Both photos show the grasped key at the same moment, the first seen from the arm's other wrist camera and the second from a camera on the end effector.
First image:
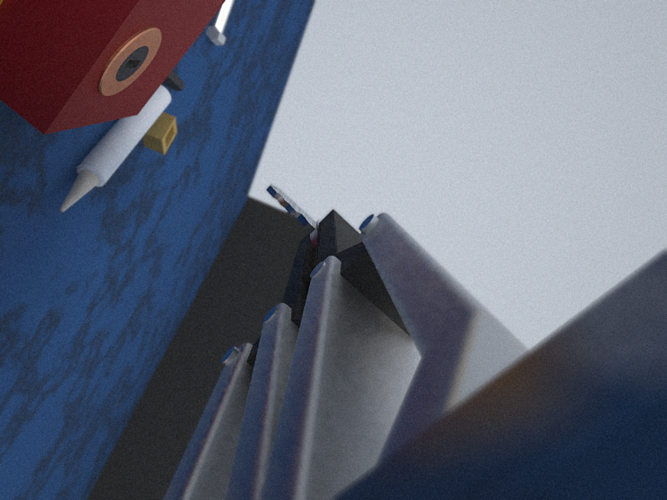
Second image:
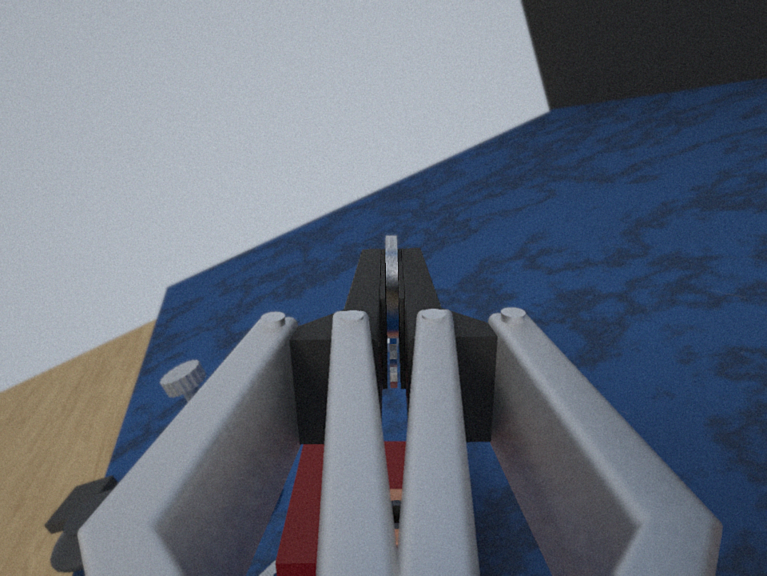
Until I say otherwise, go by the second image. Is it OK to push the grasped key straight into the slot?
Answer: Yes. It's lined up and straight, so push it straight in.
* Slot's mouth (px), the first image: [132, 63]
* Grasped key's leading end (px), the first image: [268, 186]
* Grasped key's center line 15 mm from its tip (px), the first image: [303, 218]
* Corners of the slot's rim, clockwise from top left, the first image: [129, 59], [141, 60], [135, 68], [123, 67]
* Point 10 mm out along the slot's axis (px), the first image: [160, 89]
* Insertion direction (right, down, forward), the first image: [-0.72, -0.65, -0.25]
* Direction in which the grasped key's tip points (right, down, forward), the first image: [-0.72, -0.65, -0.25]
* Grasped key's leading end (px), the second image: [393, 386]
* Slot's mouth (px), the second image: [396, 514]
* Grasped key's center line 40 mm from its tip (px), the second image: [391, 265]
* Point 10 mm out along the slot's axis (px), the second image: [395, 491]
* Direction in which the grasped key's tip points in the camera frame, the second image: [0.02, 0.93, 0.37]
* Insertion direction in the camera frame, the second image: [0.02, 0.93, 0.37]
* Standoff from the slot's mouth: 51.9 mm
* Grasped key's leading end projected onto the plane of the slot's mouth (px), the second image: [396, 513]
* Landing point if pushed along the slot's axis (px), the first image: [132, 63]
